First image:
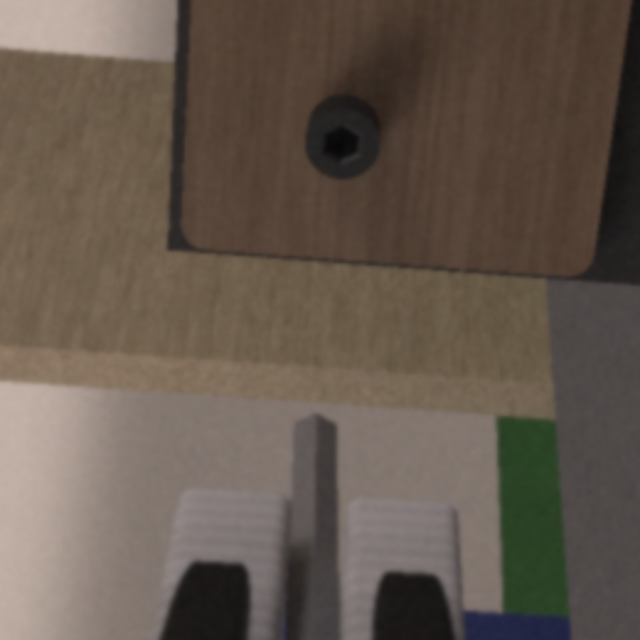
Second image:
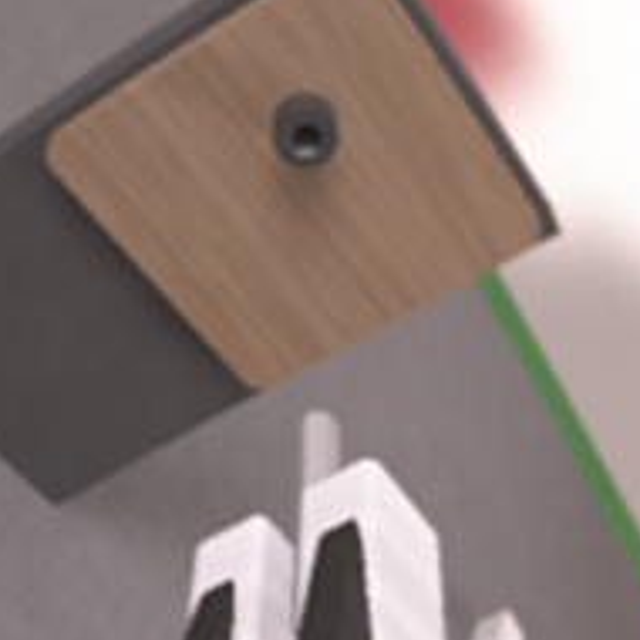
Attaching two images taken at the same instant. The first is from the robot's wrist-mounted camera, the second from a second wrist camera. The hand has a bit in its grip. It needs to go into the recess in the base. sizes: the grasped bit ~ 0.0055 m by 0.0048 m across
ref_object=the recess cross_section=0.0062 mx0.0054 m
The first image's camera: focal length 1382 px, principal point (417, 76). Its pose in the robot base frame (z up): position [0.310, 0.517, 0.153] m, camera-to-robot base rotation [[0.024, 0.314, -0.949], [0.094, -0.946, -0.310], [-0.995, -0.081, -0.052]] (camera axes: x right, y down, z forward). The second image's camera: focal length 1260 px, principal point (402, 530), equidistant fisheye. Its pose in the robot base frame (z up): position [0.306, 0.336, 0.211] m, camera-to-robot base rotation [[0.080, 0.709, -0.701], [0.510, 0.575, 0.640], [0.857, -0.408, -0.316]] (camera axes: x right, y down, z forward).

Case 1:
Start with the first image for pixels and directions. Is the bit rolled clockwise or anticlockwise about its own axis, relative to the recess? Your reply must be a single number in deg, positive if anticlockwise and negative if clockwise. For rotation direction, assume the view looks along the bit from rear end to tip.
+1
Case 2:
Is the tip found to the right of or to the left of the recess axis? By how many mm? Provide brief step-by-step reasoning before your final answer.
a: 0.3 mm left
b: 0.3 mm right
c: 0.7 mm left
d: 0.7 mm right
Tip at (314, 432), recess at (342, 144)
Gap along the axis ≈ 86.1 mm
Pushed straight in, it lands at (337, 150)
Its miss has a component of 4.2 px to the left
Scale that way ≈ 5.87 px/mm
Offset = 4.2 / 5.87 = 0.7 mm
Answer: c
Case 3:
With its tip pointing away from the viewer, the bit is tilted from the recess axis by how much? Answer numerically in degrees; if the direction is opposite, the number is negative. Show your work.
If it were straight, the bit would be seen about 33° from end-on
It's seen about 34° from end-on
Its rear end leans 34 - 33 = 1° away from the viewer, so its tip points toward the viewer
Answer: -1
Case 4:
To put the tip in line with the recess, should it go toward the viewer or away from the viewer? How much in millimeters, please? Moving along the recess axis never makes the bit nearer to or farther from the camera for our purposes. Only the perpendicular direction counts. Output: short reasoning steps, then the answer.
The first image: tip at (314, 432), recess at (342, 144)
The second image: tip at (317, 424), recess at (305, 139)
Let g be the gap along the axis, d the offset away from the first image's camera, and s the offset to the right in the first image
s ≈ -0.7 mm
In the first image it looks 32.2 mm out along the axis: 0.36 g + 0.93 d = 32.2
In the second image it looks 38.4 mm out along the axis: 0.46 g - 0.76 d + 0.46 s = 38.4
Solving: g = 86.2 mm, d = 1.2 mm
Answer: 1.2 mm toward
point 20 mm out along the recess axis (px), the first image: (339, 190)
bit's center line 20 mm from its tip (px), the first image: (313, 549)
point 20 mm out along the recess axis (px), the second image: (307, 190)
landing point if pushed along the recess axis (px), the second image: (305, 132)
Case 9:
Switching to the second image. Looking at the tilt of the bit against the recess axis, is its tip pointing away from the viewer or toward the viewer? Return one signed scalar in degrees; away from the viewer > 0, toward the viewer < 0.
-1
